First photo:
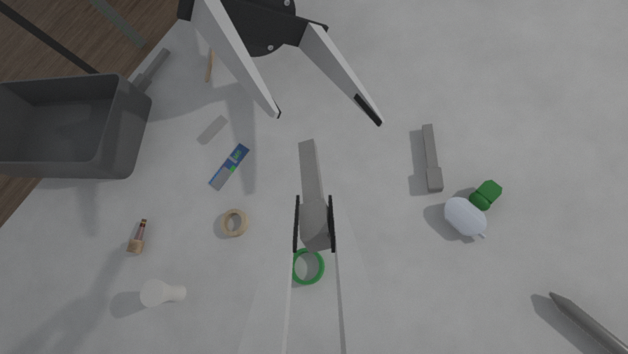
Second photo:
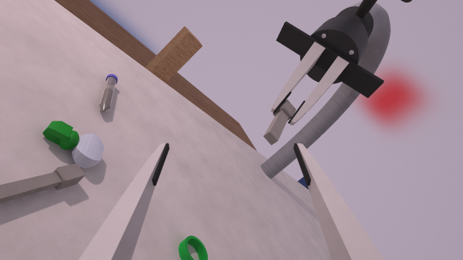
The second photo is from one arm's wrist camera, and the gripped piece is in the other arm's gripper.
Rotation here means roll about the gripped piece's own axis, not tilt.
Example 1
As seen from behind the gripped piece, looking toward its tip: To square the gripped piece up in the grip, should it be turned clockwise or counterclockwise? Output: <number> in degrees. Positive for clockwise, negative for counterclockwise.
17
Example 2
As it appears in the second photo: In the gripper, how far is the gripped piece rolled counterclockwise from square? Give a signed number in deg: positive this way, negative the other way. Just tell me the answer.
-17
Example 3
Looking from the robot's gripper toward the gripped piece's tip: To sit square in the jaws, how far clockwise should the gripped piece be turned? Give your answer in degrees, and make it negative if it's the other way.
17
